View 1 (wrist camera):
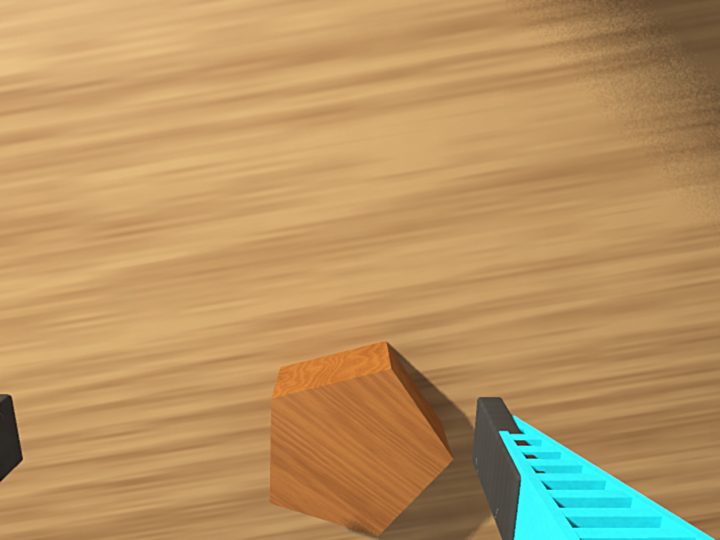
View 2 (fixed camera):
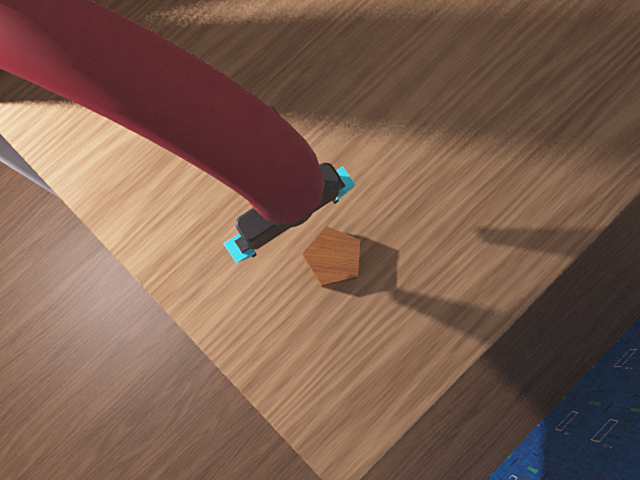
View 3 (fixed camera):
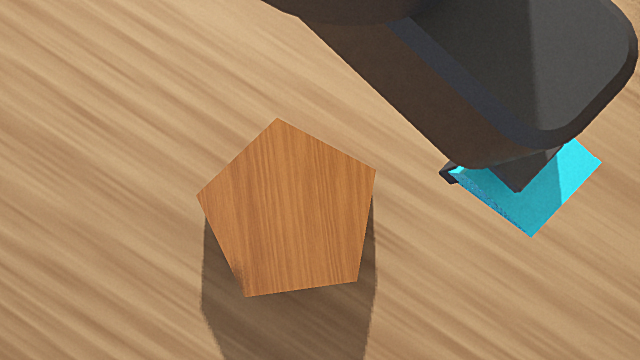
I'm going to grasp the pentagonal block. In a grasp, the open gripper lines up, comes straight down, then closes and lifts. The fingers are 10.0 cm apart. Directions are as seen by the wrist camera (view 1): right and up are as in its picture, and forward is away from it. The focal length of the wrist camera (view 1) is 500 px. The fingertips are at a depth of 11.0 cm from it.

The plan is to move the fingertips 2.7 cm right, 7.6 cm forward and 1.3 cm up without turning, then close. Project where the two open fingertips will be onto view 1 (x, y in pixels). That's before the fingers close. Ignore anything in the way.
(231, 327) and (500, 329)

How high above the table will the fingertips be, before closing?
0.7 cm

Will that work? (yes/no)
no
